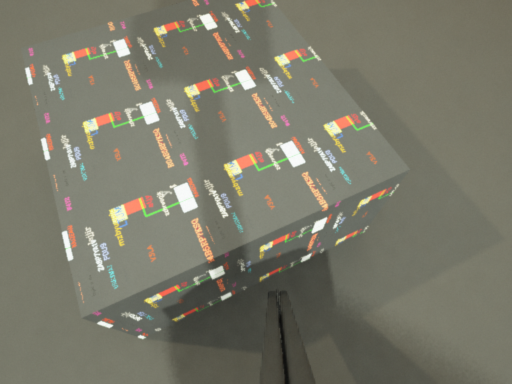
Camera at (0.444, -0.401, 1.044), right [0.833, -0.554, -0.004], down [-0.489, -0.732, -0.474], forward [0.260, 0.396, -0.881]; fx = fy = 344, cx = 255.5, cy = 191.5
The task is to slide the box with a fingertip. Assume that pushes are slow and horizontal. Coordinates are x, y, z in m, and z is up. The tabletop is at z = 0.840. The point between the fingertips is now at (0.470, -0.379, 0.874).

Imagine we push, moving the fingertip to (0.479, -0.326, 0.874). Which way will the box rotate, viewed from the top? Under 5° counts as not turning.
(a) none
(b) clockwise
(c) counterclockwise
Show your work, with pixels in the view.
The push goes from (277, 299) to (235, 206).
In the view, it goes mostly up.
The center of mass is at (203, 146).
The push's line passes through the center of mass.
Pushing up, through the center of mass, slides it with almost no turn.
Answer: a

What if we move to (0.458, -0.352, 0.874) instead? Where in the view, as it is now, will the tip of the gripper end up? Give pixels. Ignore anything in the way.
(226, 267)

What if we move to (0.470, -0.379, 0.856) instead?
(275, 306)

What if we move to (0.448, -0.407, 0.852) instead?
(272, 382)

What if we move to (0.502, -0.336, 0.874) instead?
(279, 200)
